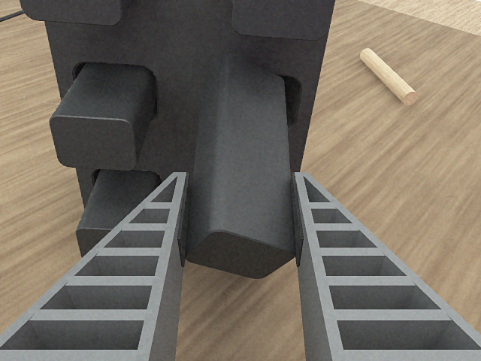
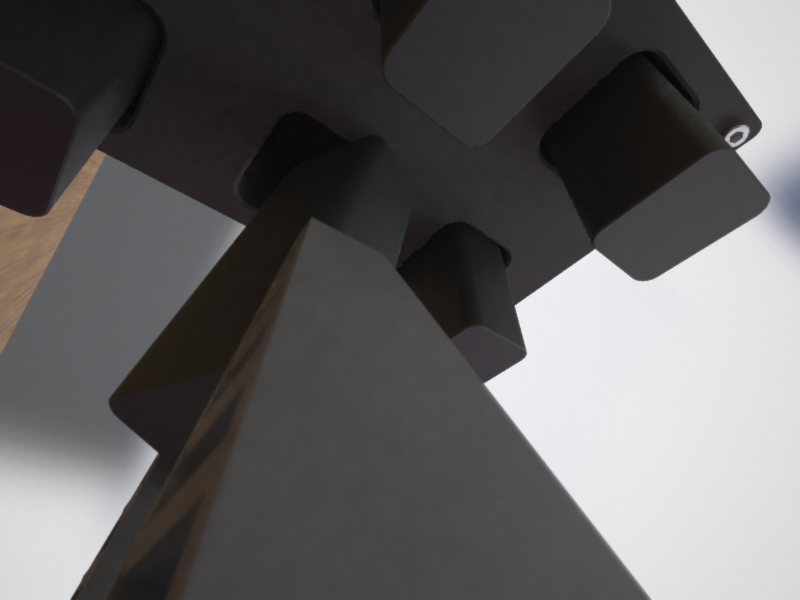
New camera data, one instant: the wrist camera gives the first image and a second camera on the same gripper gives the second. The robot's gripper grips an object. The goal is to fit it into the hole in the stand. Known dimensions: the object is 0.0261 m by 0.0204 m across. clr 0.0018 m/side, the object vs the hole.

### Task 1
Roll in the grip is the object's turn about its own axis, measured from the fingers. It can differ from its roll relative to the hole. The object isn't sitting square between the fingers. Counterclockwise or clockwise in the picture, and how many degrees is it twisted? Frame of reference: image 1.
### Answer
Clockwise, 30°
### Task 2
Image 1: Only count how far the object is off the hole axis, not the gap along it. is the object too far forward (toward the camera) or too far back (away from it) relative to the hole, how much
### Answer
too far forward, 10.3 mm
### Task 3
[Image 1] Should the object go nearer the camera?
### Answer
No
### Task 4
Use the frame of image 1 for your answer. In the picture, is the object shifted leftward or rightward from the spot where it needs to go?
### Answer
It's shifted leftward.
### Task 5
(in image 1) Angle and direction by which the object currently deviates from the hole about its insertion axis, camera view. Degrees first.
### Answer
26° clockwise
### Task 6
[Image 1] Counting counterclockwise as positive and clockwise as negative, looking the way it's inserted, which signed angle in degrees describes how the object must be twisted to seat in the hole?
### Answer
26°
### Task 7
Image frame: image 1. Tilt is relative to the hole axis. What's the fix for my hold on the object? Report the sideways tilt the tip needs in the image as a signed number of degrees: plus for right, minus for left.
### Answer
-2°
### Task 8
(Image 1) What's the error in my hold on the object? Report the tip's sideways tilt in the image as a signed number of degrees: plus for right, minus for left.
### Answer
2°
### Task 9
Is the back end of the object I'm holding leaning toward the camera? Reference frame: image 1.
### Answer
No.
